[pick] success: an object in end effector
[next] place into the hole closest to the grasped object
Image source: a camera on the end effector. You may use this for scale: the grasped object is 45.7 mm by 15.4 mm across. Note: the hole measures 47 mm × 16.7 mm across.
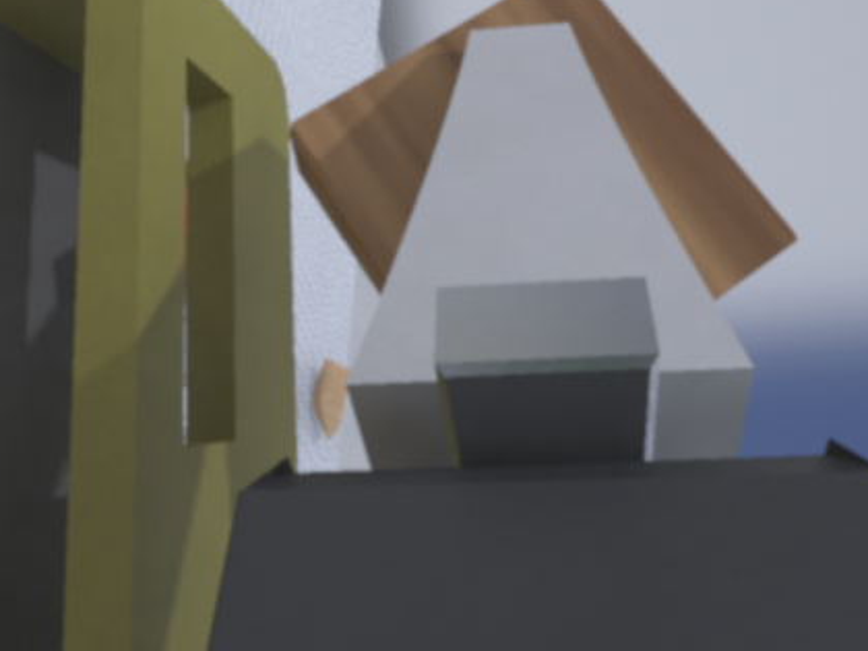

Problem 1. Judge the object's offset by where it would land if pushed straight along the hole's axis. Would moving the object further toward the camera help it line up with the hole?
No
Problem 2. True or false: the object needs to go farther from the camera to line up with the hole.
True
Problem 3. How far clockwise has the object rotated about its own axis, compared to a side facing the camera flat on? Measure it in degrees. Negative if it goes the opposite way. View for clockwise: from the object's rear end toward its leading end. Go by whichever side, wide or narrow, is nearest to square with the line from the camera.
10
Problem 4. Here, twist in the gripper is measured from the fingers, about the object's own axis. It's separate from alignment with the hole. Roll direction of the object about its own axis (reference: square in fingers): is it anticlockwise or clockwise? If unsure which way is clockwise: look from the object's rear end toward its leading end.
Anticlockwise
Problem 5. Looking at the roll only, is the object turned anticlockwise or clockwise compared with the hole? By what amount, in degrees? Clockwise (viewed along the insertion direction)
Clockwise, 2 degrees
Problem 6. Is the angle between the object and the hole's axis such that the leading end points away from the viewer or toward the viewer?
Toward
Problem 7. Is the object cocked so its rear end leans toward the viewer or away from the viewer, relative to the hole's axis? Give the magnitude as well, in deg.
Away, 19 degrees
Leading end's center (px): [387, 295]
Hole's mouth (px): [211, 251]
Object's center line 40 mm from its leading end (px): [640, 130]
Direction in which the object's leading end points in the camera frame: [-0.82, 0.51, -0.25]
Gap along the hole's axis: 22.7 mm
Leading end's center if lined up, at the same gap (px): [385, 235]
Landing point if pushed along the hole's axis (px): [209, 310]
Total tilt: 33 degrees
